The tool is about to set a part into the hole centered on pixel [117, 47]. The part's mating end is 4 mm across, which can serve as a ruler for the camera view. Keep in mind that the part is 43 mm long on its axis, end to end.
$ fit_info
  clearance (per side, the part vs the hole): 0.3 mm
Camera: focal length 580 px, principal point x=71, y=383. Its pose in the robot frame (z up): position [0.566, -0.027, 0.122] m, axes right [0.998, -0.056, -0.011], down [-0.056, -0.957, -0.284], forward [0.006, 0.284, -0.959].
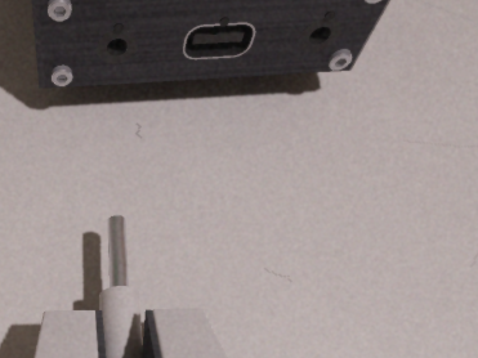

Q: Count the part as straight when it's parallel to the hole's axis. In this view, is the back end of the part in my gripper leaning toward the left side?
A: Yes
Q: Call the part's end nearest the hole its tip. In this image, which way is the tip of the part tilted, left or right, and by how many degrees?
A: Right, 3 degrees
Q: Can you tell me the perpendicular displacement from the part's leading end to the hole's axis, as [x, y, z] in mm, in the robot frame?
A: [2.7, 0.0, 8.7]
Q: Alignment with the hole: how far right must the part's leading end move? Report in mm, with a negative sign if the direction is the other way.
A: +3.8
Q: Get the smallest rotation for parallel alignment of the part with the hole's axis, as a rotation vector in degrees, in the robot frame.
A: [0, 0, 3]
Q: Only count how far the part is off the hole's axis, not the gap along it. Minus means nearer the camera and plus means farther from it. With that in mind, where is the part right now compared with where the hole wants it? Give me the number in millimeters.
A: +8.3 mm
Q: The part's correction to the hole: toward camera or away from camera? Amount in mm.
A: Toward camera, 8.3 mm.
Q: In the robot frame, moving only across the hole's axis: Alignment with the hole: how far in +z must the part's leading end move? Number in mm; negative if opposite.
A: +8.7
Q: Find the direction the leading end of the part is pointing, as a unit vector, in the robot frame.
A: [0.04, 1.00, 0.00]
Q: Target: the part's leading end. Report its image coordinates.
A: x=116, y=218
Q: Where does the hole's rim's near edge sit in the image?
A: x=116, y=38
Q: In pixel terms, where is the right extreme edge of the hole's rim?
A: x=127, y=45
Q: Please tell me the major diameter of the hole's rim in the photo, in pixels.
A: 21
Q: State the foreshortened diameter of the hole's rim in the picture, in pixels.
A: 17
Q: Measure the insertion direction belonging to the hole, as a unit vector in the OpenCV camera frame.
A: [-0.06, -0.96, 0.28]
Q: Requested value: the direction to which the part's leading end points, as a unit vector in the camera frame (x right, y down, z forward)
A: [-0.01, -0.96, 0.28]
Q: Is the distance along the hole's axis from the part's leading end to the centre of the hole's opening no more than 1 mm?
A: no
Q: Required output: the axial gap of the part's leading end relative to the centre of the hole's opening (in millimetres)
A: 36.9
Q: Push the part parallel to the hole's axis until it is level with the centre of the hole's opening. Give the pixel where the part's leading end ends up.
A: x=103, y=79
